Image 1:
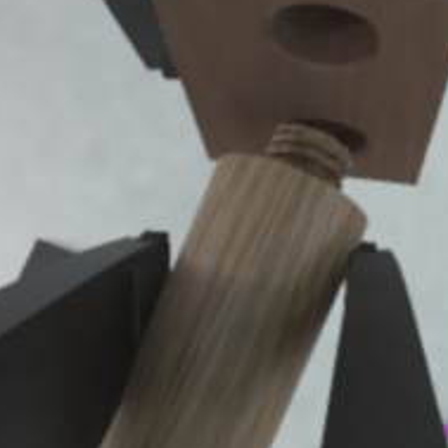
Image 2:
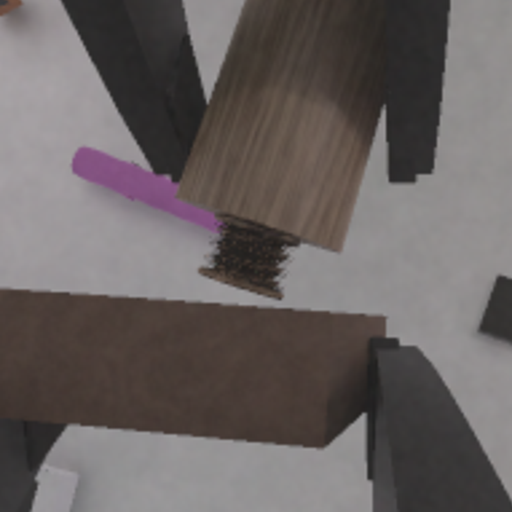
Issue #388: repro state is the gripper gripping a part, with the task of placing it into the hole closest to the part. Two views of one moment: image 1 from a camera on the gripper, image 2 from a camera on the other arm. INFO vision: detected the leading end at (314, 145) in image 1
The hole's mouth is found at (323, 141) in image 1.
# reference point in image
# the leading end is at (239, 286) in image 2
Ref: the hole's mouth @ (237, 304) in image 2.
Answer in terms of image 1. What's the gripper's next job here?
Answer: Swing the part's back end 14° right, pivoting on its leading end. Shift the part 1.6 mm right and 4.3 mm to the far side. Then push it straight in.
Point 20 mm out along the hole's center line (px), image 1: (309, 239)
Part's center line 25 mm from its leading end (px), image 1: (262, 266)
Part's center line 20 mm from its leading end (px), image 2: (275, 175)
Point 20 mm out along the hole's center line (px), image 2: (245, 191)
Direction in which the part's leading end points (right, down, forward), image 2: [-0.31, 0.95, 0.06]
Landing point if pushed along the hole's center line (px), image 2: (238, 305)
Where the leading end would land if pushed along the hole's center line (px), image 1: (316, 130)
